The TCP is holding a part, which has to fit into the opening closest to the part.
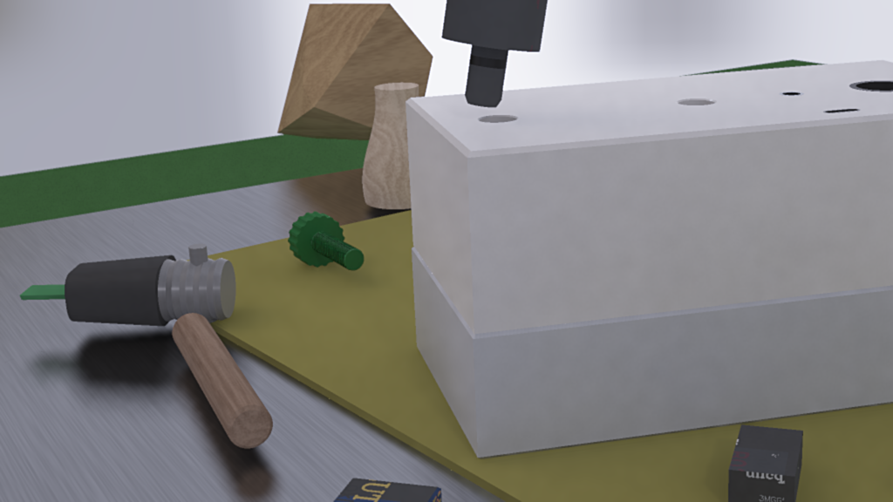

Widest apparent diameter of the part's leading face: 29 px
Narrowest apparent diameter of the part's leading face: 3 px
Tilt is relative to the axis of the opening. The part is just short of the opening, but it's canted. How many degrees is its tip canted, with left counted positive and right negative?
+10°
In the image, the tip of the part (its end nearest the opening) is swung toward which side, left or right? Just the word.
left
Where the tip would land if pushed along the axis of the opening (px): [482, 120]
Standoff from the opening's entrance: 4.0 mm
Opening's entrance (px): [497, 118]
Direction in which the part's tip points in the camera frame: [-0.14, 0.96, 0.23]
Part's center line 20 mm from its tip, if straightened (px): [479, 24]
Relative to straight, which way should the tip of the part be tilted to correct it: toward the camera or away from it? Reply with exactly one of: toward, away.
away
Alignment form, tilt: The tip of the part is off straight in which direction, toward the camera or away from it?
The tip is off straight by 4° toward the camera.
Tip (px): [482, 105]
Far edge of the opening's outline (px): [497, 115]
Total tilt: 11°
